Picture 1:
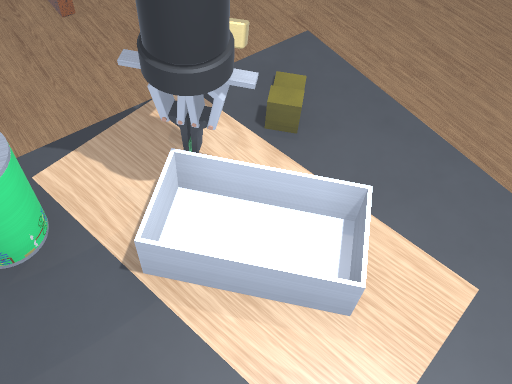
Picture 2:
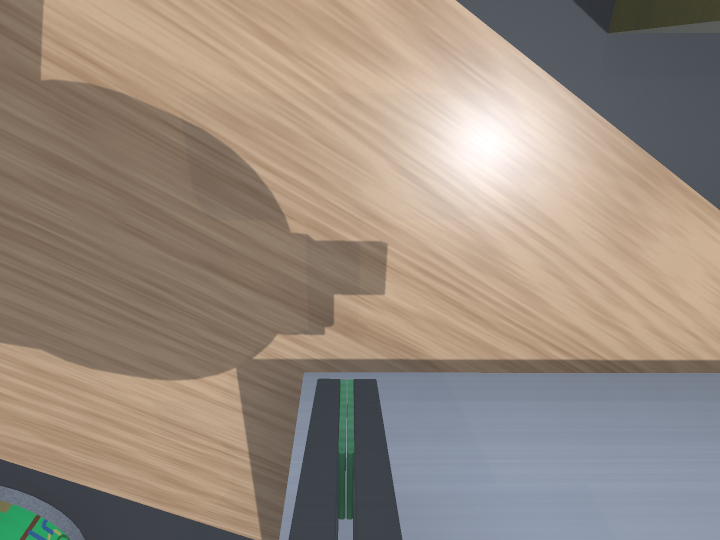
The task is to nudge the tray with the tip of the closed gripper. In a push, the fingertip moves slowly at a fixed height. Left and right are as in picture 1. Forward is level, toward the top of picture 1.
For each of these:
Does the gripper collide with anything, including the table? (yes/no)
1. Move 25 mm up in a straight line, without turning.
no
